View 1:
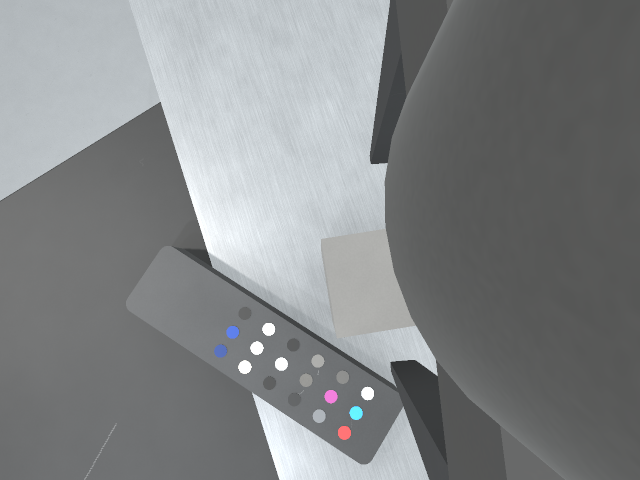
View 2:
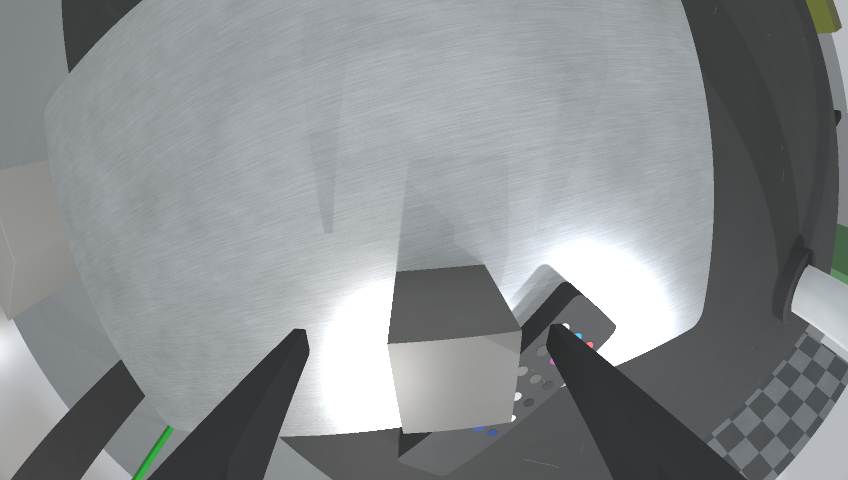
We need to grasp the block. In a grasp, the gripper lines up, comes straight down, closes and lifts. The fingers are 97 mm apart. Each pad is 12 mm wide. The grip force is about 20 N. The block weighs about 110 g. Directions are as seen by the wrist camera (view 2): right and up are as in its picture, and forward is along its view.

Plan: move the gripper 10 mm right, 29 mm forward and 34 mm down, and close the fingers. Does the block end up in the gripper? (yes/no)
no

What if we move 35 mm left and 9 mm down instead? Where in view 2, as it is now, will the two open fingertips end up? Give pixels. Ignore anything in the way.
(238, 351) and (464, 360)

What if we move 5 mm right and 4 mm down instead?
(320, 350) and (558, 343)
